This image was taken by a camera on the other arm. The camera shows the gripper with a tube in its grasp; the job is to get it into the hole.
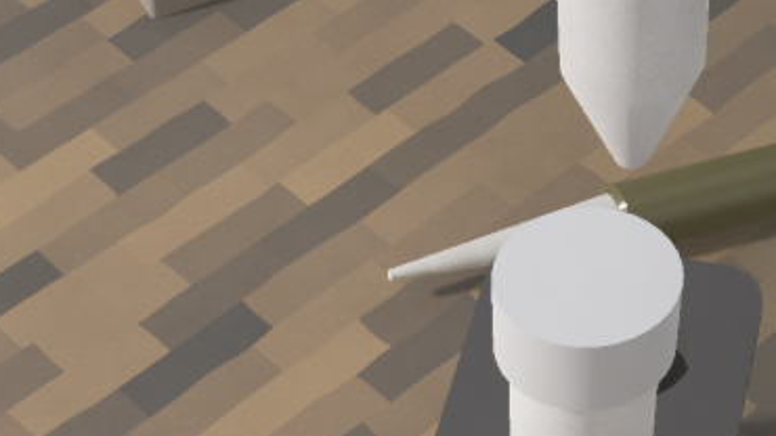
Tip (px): (632, 156)
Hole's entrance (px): (627, 350)
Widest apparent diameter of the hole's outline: 129 px
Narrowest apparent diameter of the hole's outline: 96 px
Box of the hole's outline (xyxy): [563, 303, 692, 399]
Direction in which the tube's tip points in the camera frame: [0.16, 0.55, 0.82]
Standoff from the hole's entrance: 38.5 mm
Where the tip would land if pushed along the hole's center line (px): (620, 350)
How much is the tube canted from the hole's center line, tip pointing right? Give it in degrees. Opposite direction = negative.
2
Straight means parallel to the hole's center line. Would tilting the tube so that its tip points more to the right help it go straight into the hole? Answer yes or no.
no
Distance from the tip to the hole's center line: 1.0 mm
